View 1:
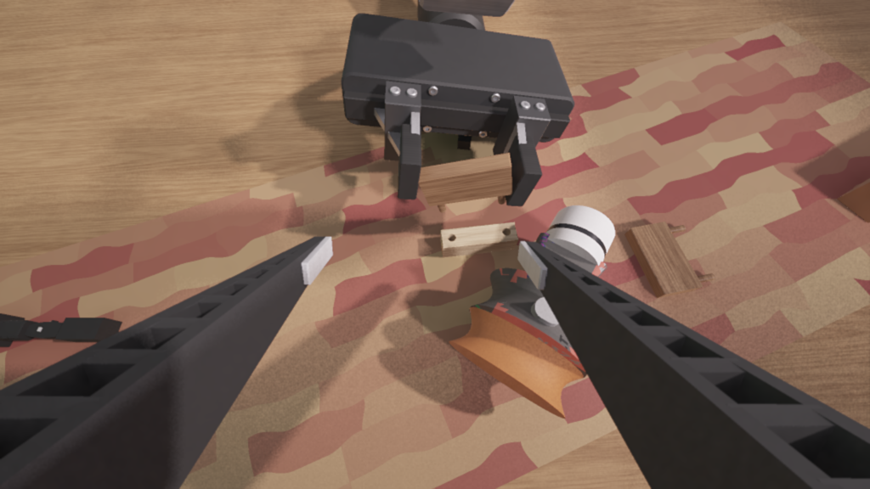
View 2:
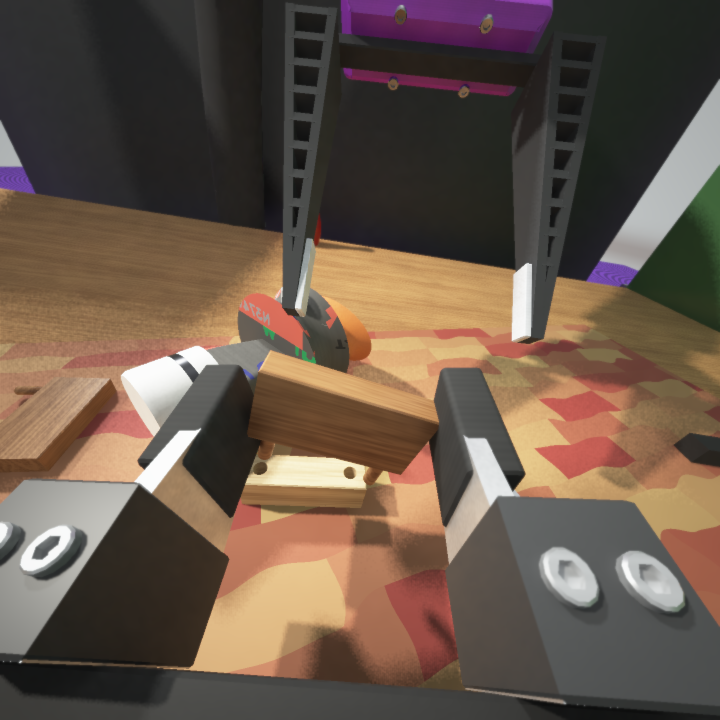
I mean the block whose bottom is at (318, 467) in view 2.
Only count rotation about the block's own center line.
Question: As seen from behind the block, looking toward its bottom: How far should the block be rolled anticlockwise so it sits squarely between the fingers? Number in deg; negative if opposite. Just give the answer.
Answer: -1
